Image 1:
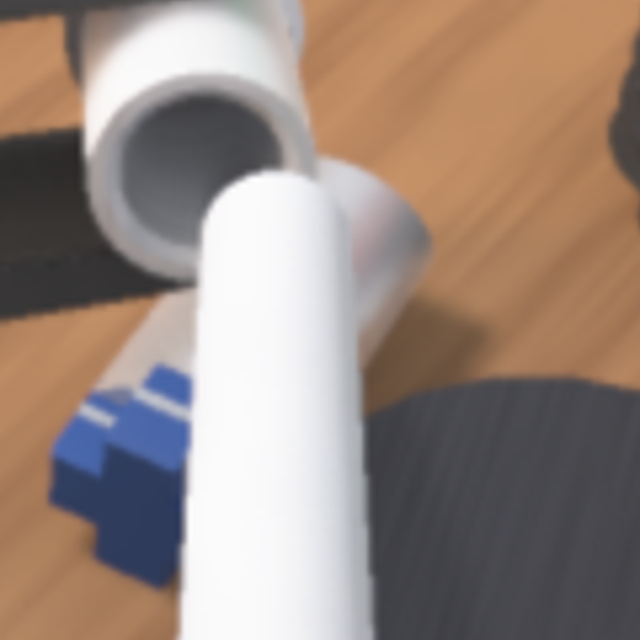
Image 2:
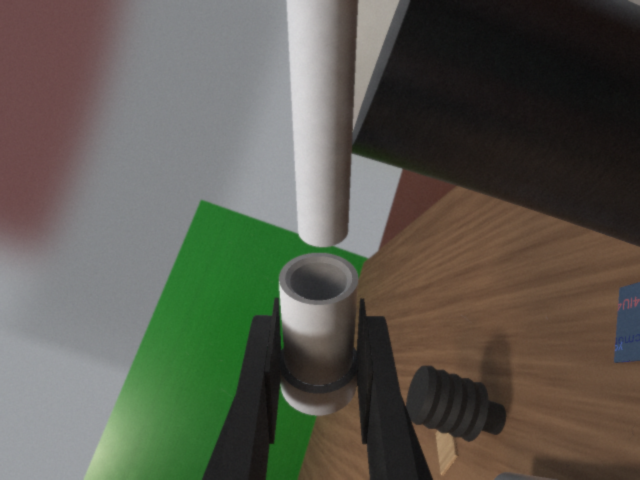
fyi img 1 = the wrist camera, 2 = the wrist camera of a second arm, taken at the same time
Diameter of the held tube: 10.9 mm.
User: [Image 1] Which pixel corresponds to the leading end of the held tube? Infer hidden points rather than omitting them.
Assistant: [277, 240]
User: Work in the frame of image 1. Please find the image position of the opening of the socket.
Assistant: [203, 179]
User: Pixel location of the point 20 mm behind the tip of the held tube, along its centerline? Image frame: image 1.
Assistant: [276, 379]
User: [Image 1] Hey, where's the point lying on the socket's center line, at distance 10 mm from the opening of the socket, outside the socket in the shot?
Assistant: [212, 239]
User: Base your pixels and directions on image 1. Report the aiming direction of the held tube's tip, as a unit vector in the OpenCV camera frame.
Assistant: [0.01, -0.55, 0.84]
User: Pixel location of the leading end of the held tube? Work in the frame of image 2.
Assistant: [323, 230]
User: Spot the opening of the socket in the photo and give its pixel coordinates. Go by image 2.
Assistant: [318, 277]
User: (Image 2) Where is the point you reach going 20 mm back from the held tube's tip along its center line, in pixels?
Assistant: [323, 149]
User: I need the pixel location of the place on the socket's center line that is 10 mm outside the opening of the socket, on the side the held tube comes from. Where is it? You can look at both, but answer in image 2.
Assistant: [318, 240]
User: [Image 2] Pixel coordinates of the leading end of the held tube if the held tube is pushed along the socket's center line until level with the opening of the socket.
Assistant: [323, 263]
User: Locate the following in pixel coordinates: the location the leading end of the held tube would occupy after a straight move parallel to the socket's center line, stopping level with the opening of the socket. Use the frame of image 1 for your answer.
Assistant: [266, 184]
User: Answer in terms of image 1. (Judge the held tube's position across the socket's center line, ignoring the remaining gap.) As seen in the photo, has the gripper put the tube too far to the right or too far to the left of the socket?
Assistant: It has put it too far to the right.
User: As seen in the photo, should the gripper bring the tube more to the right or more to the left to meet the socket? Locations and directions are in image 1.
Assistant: It should bring it more to the left.
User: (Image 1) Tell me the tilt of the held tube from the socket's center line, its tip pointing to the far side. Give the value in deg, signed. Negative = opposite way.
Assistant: 1
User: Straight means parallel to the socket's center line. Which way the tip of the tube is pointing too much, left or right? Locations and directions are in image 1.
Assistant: It points too much to the right.
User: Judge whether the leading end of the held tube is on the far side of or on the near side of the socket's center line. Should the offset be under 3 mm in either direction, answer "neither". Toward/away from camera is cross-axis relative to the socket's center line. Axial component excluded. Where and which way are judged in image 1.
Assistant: neither
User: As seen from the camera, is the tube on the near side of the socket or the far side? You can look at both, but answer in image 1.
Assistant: far
